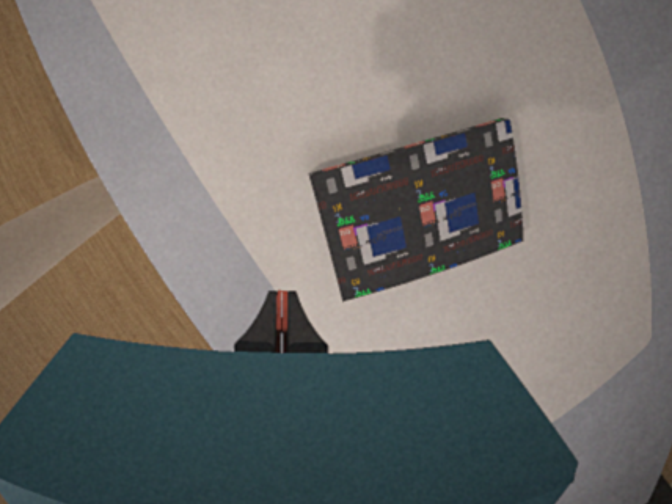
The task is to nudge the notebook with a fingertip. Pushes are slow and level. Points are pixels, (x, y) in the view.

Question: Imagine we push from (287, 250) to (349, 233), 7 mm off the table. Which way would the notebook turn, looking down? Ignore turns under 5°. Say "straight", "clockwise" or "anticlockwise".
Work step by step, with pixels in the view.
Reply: In the view, it goes mostly right.
The center of mass is at (427, 210).
The push's line passes through the center of mass.
Pushing right, through the center of mass, slides it with almost no turn.
Answer: straight
